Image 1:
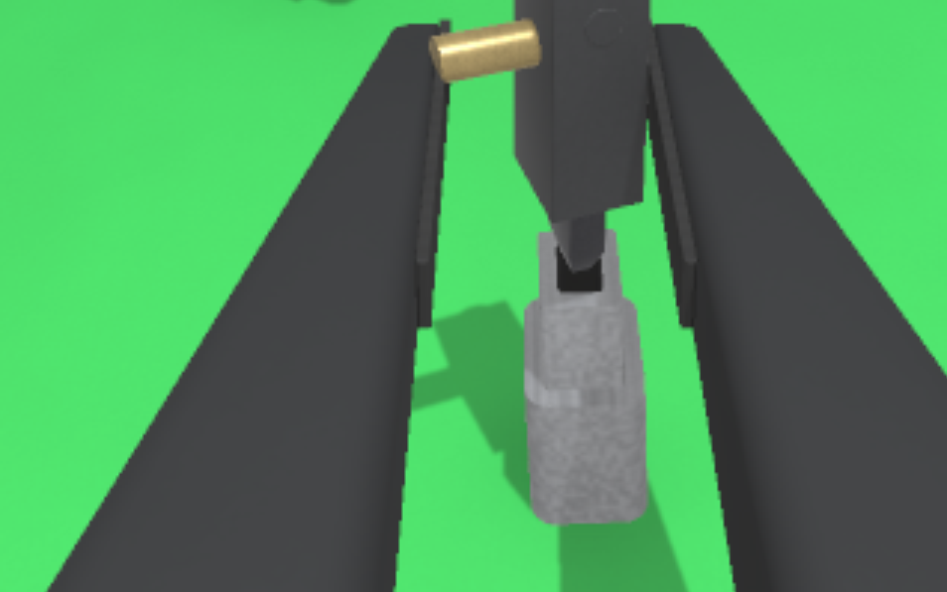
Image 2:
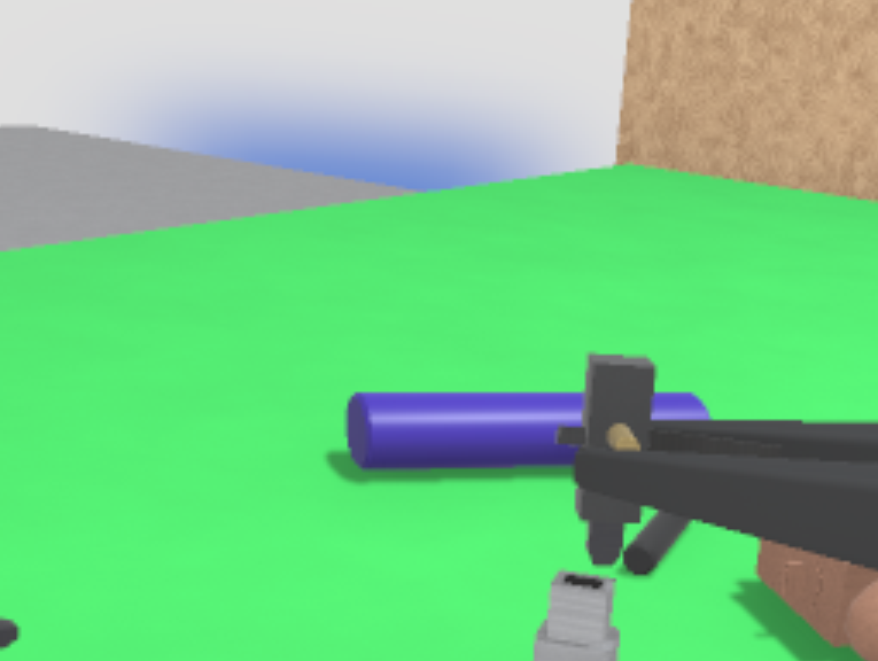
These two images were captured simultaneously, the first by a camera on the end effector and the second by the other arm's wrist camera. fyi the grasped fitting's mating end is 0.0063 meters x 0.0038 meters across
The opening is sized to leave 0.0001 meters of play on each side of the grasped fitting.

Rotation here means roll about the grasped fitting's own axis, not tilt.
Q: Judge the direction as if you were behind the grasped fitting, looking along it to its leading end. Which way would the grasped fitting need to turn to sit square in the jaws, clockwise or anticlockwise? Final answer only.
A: Clockwise
